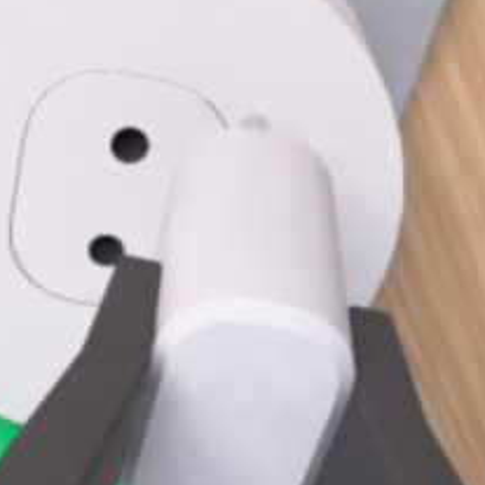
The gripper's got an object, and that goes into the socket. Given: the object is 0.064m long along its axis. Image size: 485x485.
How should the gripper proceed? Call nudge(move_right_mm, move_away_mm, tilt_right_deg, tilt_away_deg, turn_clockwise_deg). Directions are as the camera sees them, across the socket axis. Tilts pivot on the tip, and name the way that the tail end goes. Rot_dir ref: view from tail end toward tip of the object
nudge(-18.8, 5.2, 4, 1, 0)
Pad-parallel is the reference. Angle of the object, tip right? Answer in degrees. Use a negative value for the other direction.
0
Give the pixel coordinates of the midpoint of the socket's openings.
[117, 199]
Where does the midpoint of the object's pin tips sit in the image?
[237, 184]
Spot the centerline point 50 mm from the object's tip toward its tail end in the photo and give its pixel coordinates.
[232, 370]
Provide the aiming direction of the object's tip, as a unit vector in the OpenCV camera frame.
[0.12, -0.62, 0.77]
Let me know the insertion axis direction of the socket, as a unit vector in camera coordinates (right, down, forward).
[0.05, -0.64, 0.77]
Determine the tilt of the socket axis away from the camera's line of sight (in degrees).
27°
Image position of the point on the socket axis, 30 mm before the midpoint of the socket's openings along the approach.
[111, 298]
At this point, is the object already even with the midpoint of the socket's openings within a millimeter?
no
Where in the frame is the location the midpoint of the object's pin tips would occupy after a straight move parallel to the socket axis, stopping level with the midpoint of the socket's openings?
[235, 164]
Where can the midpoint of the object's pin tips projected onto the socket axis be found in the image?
[116, 220]
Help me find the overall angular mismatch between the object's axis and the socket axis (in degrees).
4°
